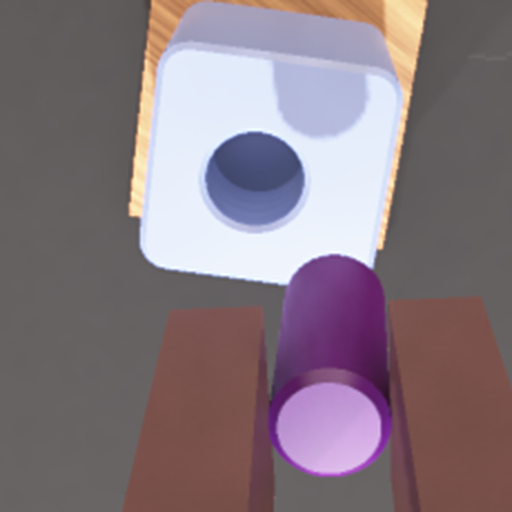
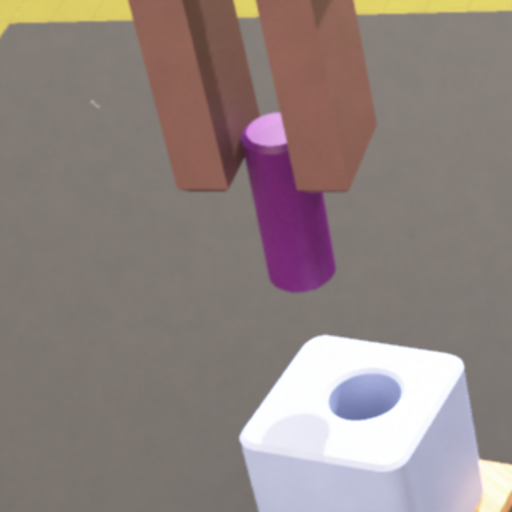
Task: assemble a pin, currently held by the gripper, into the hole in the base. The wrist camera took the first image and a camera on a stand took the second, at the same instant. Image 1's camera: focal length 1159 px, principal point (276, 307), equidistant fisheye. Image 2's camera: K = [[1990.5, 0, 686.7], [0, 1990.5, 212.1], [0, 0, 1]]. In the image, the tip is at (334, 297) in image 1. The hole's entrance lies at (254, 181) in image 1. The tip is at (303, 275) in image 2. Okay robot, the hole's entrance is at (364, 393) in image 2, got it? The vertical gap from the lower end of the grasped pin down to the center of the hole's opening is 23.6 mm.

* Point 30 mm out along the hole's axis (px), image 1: (246, 255)
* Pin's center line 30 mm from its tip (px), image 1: (330, 400)
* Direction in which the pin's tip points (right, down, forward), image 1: [0.06, -0.40, 0.91]
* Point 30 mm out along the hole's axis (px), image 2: (340, 279)
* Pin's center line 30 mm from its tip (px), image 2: (281, 157)
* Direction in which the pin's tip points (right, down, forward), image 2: [0.03, 0.80, 0.60]
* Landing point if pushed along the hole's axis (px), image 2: (322, 363)
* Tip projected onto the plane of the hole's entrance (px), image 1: (330, 234)
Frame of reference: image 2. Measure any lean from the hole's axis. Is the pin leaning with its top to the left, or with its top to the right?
Top to the right
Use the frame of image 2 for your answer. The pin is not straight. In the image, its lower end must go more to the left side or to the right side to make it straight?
right
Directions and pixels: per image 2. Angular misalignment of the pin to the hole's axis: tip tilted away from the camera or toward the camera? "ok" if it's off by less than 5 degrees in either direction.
ok
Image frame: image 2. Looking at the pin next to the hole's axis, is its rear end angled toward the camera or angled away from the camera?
Toward
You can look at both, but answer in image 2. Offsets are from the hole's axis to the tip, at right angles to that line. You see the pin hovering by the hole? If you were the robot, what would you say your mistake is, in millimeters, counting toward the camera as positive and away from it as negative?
-13.0 mm
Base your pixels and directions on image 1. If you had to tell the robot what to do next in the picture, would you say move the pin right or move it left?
I'd say move it left.
